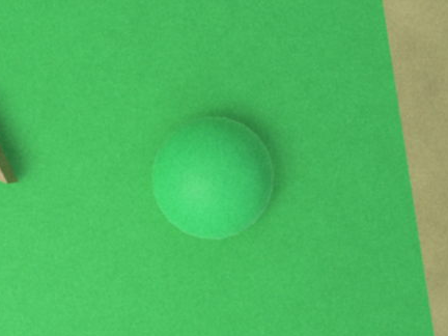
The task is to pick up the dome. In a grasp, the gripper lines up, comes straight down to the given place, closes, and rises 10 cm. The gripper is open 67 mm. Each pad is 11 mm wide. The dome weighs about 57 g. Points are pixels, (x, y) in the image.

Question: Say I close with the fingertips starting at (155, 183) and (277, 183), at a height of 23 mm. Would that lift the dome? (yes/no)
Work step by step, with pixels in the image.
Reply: Way in: clear.
The fingers overlap it by 13 mm from their tips.
They meet a corner or a slope.
That's too steep for friction to hold.
Answer: no
